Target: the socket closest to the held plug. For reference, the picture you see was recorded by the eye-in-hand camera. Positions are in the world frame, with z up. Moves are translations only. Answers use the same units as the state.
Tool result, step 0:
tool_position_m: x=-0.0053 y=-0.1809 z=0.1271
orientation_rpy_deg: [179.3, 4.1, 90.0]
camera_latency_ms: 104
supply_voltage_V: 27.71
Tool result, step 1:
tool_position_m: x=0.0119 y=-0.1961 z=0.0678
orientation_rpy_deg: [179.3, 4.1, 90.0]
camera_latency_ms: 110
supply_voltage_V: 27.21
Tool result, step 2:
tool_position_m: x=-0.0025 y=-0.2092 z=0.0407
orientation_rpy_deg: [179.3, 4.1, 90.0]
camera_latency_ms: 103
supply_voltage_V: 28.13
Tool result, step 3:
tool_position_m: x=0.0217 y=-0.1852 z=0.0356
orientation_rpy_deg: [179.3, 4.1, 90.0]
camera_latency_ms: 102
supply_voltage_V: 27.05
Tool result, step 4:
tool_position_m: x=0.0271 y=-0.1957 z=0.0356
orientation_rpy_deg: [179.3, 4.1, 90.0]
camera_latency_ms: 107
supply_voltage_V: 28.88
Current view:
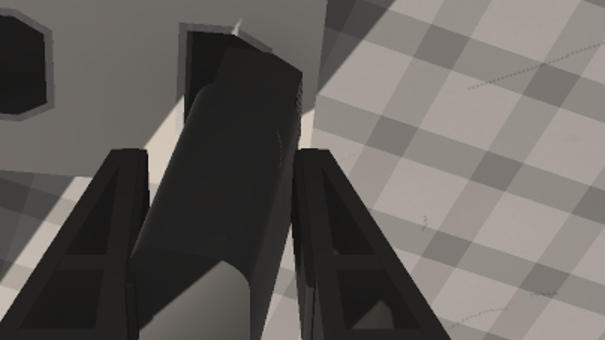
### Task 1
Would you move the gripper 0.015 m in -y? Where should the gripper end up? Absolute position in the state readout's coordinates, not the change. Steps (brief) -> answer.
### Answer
Now at x=0.0271 y=-0.1957 z=0.0356
Move by x=0.0000 y=-0.0150 z=0.0000
x: 0.0271 + 0.0000 = 0.0271
y: -0.1957 - 0.0150 = -0.2107
z: 0.0356 + 0.0000 = 0.0356
Answer: x=0.0271 y=-0.2107 z=0.0356
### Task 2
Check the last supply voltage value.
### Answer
28.88 V
